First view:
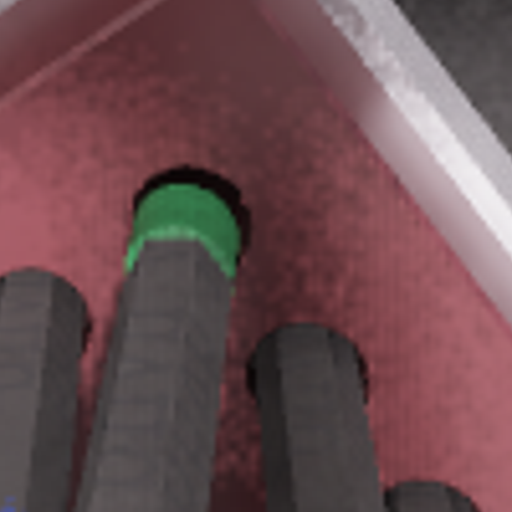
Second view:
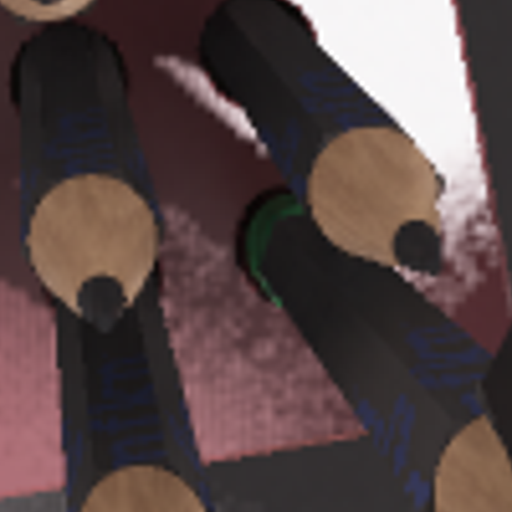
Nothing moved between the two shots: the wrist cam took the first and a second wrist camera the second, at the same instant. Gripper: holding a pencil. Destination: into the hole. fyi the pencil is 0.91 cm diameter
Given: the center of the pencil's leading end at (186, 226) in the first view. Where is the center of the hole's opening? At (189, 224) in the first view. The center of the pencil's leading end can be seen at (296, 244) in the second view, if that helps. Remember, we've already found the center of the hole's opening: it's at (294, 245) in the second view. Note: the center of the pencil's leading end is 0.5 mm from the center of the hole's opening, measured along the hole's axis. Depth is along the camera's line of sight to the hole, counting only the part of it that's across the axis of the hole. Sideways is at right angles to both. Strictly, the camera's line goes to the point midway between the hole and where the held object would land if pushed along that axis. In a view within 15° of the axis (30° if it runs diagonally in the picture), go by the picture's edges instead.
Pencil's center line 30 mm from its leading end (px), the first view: (153, 432)
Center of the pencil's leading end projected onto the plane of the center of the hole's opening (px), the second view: (295, 243)
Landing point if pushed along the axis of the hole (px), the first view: (186, 224)
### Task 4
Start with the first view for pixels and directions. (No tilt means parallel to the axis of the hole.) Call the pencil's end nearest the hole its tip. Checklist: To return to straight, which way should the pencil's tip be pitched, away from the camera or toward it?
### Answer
The tip should be pitched 3° away from the camera.
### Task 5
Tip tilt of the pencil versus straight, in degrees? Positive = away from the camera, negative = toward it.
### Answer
-3°
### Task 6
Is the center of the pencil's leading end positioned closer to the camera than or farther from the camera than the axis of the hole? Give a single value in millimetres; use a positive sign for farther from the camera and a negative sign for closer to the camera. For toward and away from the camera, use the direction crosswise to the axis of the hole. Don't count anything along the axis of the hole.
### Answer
0.0
